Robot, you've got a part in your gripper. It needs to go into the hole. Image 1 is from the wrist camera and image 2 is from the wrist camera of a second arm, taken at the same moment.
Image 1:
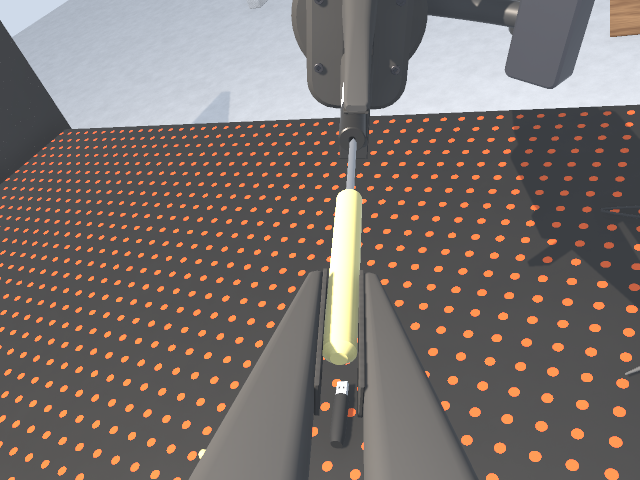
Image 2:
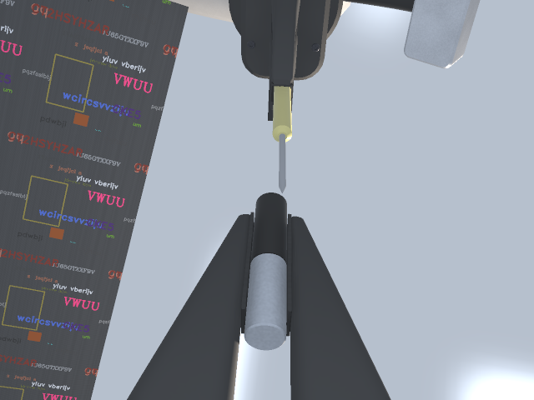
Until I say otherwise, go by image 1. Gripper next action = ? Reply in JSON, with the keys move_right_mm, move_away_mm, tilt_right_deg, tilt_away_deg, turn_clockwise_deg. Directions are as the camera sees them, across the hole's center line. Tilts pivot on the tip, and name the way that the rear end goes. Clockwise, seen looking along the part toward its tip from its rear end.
{"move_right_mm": -0.5, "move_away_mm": 3.1, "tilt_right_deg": 1, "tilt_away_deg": -1, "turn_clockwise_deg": 0}
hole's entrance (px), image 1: (352,139)
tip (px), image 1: (353,138)
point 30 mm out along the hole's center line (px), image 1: (350,184)
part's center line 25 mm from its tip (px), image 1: (350,177)
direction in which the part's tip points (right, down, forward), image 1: [0.07, -0.59, 0.80]
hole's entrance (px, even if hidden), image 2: (271,204)
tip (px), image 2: (282,192)
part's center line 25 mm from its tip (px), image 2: (282,151)
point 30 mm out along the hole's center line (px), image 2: (274,152)
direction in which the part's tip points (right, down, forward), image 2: [-0.02, 0.58, -0.81]
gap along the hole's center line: 0.006 m
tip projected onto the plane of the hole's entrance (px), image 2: (282,203)
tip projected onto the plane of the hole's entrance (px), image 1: (353,131)
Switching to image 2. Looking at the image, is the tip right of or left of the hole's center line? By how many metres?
0.003 m right
